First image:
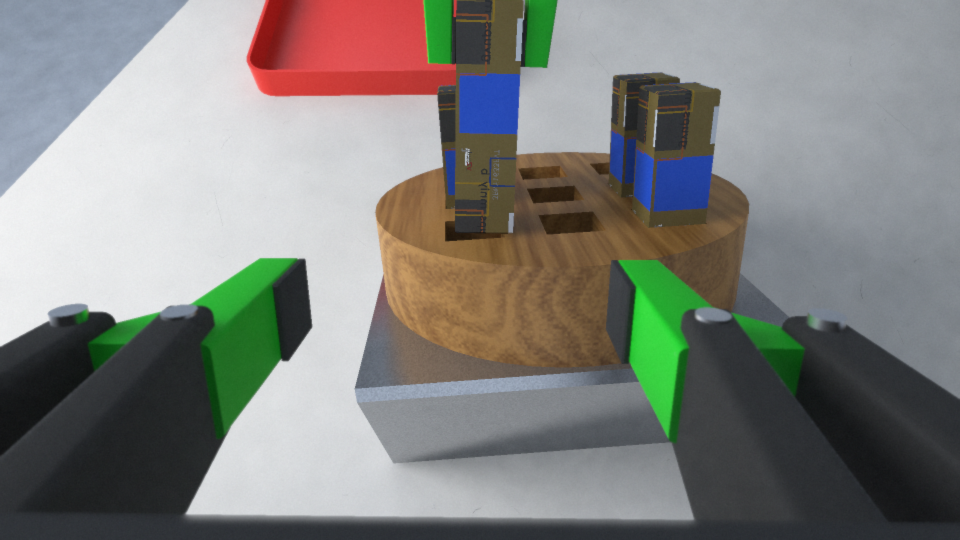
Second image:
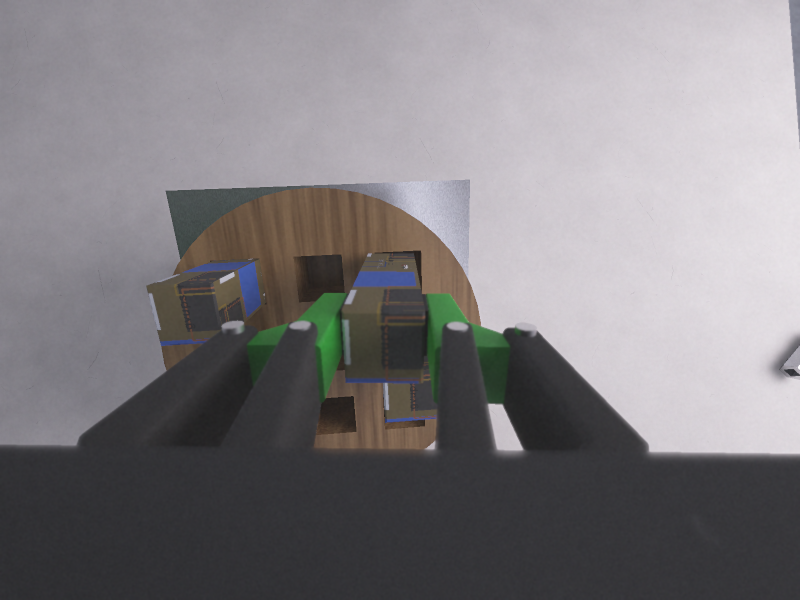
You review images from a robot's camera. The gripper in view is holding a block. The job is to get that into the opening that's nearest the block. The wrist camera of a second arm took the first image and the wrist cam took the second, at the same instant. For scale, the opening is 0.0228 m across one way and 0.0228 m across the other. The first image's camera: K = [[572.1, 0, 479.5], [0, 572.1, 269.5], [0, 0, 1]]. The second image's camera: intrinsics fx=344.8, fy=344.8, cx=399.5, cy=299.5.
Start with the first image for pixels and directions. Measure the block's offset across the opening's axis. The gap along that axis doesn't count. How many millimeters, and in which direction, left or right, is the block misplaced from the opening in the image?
3.9 mm, right
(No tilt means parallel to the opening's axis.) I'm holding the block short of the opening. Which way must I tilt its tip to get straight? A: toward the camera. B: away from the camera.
B
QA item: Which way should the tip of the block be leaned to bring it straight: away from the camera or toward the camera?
The tip should be leaned 2° away from the camera.
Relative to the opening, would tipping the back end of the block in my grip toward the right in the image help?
No
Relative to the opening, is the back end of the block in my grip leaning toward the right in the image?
Yes
